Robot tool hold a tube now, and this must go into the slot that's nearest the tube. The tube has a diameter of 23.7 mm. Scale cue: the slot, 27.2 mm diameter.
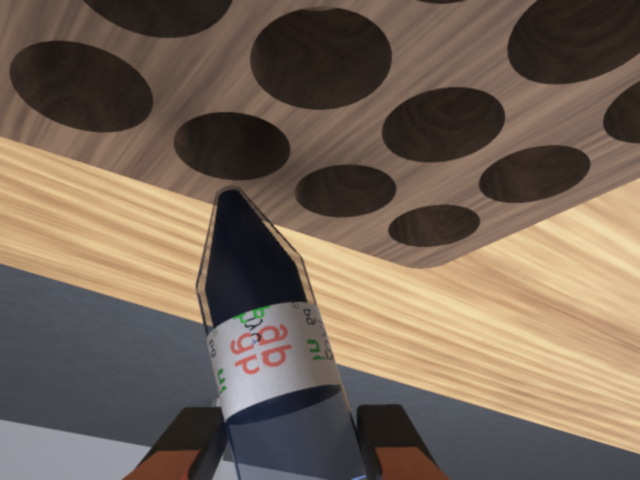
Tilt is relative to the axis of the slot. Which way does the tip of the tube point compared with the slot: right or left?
Left
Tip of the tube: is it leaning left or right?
Left.
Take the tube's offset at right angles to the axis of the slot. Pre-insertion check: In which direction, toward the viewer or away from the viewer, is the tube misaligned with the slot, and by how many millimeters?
Away from the viewer, 2 mm
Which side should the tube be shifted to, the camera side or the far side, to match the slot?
The camera side, 2 mm.
